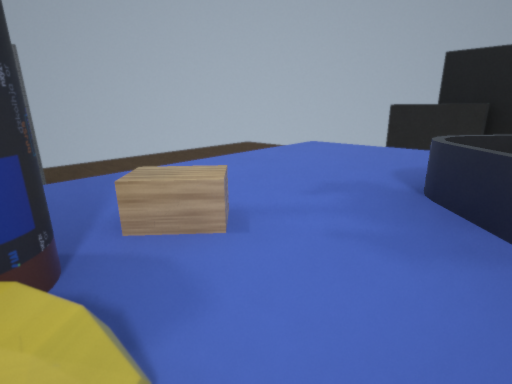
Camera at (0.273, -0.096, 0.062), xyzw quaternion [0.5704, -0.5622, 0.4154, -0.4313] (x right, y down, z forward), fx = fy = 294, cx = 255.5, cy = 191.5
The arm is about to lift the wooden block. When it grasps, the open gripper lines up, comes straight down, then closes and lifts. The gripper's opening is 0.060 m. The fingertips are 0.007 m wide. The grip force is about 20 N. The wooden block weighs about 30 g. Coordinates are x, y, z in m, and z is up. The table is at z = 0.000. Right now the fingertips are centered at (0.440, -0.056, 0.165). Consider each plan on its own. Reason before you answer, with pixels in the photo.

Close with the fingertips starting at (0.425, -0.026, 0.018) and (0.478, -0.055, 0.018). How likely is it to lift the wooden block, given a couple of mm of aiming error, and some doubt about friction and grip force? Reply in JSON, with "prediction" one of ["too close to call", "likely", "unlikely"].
Open fingertips: (134, 191) and (205, 170)
Their height above the table: 0.018 m
Way in: a finger hits the wooden block at (129, 177).
Answer: {"prediction": "unlikely"}

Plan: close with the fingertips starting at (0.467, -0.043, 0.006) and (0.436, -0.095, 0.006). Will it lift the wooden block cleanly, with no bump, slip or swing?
Open fingertips: (187, 189) and (261, 204)
Their height above the table: 0.006 m
Way in: clear.
The fingers overlap it by 0.022 m from their tips.
They meet a corner or a slope.
That's too steep for friction to hold.
Answer: No.
